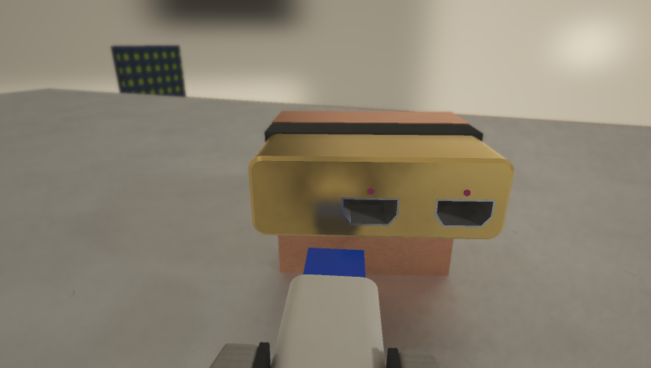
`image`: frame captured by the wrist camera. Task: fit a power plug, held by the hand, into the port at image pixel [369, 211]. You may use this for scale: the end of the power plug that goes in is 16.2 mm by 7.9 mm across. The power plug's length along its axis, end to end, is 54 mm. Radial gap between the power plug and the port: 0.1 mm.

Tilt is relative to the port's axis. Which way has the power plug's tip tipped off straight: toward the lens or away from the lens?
Toward the lens, by 2°.
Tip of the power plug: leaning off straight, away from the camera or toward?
Toward
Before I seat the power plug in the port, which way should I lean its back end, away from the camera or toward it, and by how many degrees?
Toward the camera, by 2 degrees.
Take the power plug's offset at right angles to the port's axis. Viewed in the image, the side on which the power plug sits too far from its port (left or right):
Left
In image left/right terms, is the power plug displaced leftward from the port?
Yes
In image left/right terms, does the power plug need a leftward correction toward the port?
No
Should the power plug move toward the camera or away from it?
toward
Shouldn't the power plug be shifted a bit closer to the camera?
Yes
